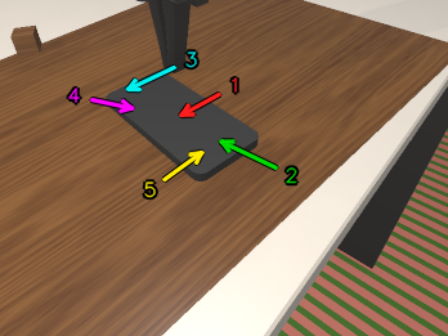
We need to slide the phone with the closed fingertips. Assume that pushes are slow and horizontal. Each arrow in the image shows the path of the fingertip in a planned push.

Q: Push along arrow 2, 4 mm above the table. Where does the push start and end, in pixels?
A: From (275, 167) to (221, 141)

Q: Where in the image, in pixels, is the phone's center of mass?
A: (176, 117)

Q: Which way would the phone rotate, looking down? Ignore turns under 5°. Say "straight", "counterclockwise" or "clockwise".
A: straight
